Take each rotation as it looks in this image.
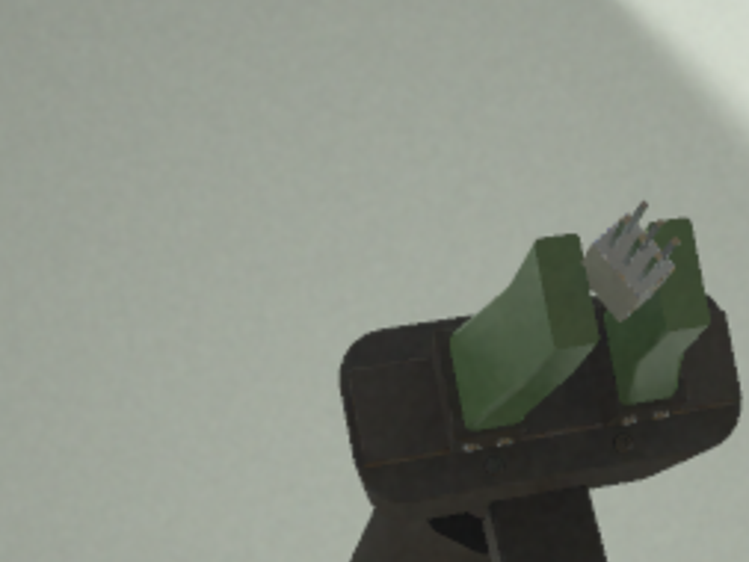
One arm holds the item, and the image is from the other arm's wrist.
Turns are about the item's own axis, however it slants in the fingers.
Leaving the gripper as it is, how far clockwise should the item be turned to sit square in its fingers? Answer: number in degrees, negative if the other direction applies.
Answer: 31
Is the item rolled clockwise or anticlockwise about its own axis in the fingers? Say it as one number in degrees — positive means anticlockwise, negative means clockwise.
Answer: 31
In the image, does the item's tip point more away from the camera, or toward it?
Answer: Toward
